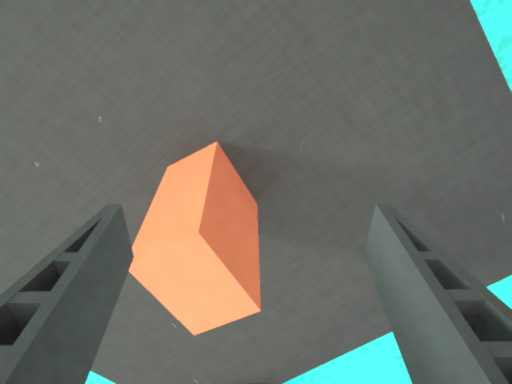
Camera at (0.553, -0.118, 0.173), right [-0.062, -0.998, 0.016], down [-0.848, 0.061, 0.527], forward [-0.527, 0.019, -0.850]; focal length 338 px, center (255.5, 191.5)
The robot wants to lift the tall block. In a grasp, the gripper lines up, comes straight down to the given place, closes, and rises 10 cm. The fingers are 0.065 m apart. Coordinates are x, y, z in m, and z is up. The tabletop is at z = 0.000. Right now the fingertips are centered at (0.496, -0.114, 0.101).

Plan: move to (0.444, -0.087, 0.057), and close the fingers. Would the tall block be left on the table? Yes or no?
No

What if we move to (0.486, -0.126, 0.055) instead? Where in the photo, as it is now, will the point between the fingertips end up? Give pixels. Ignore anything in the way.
(281, 177)

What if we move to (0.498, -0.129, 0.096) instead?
(302, 211)

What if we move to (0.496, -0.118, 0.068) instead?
(263, 172)

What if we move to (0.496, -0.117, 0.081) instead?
(260, 190)

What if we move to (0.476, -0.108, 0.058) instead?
(240, 206)

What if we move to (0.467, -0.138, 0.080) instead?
(319, 254)
